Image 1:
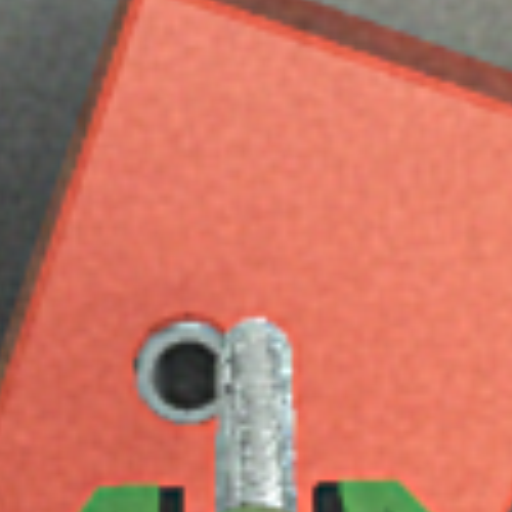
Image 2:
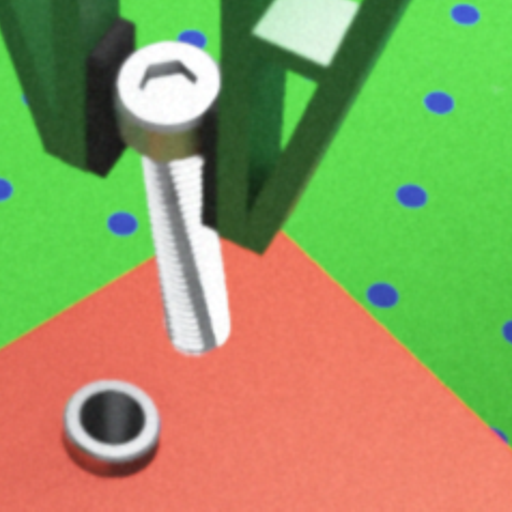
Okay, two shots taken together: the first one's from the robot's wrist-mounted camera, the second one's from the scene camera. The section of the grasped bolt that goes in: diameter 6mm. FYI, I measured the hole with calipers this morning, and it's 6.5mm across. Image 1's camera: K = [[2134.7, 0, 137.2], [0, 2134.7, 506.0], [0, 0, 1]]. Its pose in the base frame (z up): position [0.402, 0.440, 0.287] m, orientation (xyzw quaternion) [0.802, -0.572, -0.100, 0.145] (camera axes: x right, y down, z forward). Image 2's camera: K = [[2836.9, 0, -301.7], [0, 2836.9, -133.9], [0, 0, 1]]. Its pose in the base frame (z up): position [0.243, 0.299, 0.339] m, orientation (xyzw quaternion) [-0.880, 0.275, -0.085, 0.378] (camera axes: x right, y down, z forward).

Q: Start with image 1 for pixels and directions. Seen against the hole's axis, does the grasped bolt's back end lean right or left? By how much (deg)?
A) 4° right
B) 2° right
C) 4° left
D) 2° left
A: C
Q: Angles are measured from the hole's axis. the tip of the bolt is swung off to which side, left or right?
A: right
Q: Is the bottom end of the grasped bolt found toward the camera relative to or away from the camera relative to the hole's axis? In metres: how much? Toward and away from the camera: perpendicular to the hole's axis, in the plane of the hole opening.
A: 0.005 m toward
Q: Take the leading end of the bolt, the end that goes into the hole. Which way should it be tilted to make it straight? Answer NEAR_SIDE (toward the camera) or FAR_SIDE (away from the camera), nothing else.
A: FAR_SIDE
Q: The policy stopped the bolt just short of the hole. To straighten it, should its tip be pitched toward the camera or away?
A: Its tip should be pitched away from the camera.
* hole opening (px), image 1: [188, 375]
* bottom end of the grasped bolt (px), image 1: [255, 349]
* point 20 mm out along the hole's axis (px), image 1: [195, 448]
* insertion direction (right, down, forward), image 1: [-0.01, -0.35, 0.94]
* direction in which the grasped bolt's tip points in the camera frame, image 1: [0.05, -0.48, 0.88]
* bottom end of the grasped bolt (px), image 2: [196, 329]
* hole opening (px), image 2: [112, 417]
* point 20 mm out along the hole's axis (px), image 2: [121, 292]
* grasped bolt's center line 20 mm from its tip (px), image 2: [183, 213]
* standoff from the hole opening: 0.012 m
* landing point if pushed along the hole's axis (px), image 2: [188, 402]
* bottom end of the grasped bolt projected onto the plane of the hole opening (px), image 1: [247, 312]
